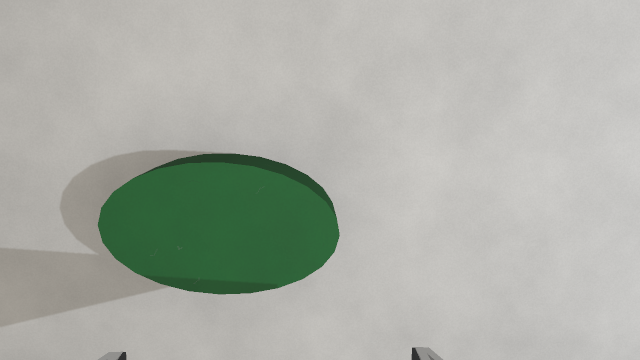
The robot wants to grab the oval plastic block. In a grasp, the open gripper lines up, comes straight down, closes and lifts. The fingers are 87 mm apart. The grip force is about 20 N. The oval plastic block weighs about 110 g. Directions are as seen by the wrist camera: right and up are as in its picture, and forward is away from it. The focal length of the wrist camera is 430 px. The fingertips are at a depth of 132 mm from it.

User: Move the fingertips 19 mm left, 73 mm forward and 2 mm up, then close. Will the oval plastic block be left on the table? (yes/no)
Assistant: yes

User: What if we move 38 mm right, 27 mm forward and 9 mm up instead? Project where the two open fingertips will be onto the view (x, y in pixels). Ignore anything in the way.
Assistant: [264, 303] and [498, 300]
